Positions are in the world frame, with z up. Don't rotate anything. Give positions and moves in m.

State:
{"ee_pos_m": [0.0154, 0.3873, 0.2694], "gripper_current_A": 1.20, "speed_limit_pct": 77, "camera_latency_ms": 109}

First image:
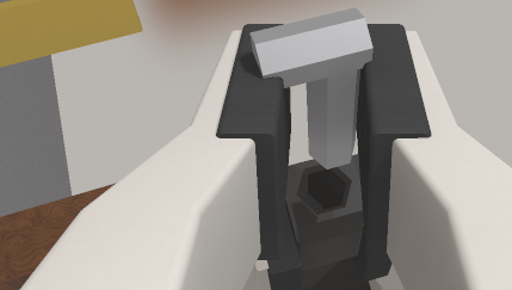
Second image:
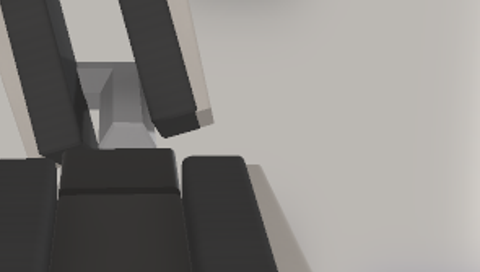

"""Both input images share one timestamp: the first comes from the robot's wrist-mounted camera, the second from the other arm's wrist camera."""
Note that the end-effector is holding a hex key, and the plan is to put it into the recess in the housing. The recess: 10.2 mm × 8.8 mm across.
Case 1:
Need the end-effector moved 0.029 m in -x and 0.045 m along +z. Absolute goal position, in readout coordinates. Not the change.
[-0.0136, 0.3873, 0.3144]

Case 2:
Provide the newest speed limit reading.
77%
